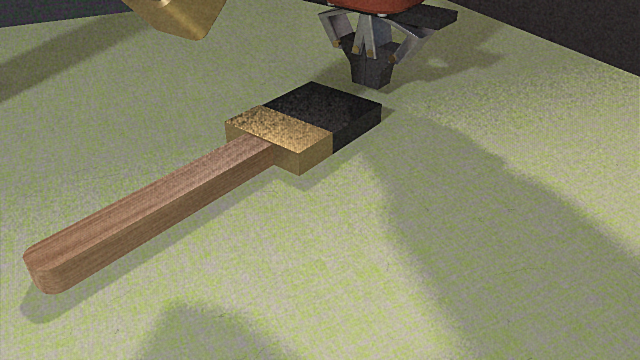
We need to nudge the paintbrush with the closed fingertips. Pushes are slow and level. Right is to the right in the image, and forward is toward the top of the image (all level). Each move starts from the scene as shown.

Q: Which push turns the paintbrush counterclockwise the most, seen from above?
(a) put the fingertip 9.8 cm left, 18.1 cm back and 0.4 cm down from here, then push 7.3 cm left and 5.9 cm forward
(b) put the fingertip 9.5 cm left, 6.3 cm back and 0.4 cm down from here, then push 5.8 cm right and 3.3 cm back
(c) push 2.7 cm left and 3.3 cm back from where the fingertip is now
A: (b)
